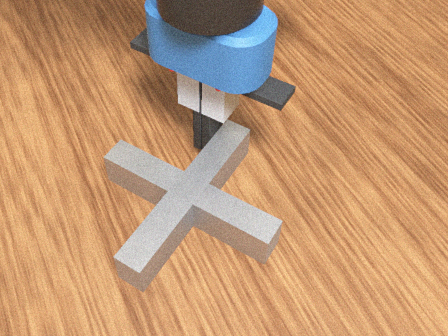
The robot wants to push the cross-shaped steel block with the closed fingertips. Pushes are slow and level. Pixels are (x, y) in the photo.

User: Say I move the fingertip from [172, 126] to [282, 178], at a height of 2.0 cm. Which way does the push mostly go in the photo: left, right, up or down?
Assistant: right

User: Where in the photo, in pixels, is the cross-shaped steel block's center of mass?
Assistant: [188, 198]

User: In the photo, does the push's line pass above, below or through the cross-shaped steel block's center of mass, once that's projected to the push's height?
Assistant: Above it

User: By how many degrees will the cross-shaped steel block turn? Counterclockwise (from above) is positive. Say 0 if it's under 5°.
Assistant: -45
